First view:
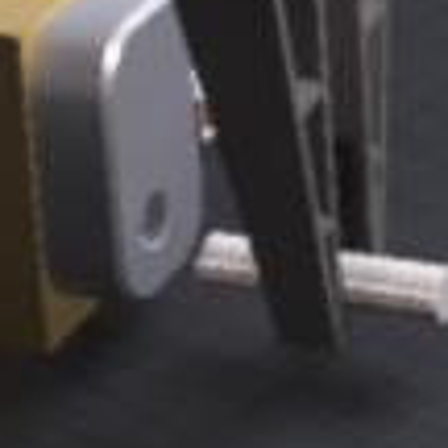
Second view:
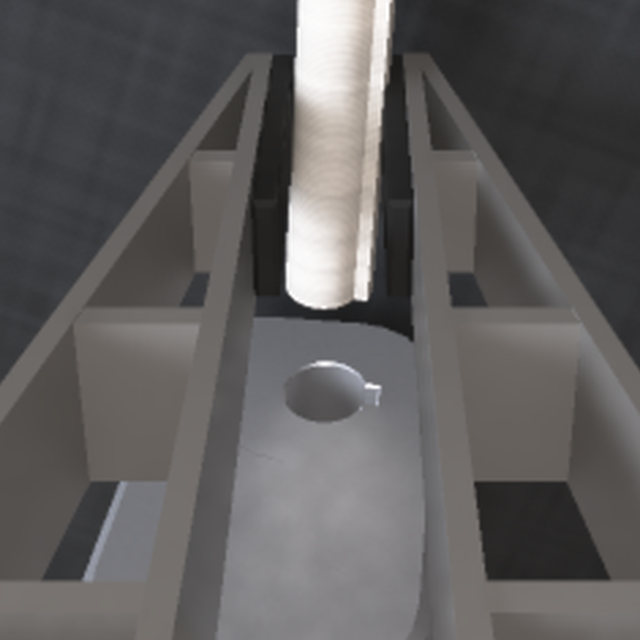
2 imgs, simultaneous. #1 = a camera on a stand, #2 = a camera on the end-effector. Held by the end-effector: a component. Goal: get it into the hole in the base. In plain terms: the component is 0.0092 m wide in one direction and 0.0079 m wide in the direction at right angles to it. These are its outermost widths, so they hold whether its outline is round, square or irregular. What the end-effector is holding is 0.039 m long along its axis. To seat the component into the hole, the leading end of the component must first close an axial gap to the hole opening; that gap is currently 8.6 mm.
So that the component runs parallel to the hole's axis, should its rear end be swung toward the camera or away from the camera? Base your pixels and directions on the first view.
away
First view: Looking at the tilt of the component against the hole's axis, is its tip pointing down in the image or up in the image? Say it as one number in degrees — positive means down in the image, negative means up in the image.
-1.5
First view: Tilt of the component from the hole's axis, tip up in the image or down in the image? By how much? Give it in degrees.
up, 1.5°
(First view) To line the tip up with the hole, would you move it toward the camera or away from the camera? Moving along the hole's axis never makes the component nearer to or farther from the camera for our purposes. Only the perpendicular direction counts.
toward
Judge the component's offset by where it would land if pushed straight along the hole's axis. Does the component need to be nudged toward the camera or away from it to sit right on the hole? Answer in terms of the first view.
Toward it
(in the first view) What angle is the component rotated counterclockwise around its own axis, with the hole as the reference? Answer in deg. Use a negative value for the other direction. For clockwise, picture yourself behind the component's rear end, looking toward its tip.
-10.4
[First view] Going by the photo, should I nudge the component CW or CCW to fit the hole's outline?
Nudge it 10.4° CCW.
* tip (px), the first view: [212, 260]
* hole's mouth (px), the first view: [155, 219]
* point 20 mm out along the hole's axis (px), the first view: [275, 233]
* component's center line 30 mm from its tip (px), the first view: [390, 287]
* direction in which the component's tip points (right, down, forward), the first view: [-0.91, -0.05, 0.42]
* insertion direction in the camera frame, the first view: [-0.93, -0.04, 0.36]
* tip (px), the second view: [322, 284]
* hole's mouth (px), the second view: [325, 391]
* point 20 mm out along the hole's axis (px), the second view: [323, 228]
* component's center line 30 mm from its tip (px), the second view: [338, 29]
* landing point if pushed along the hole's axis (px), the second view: [323, 349]
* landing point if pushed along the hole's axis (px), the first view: [161, 254]
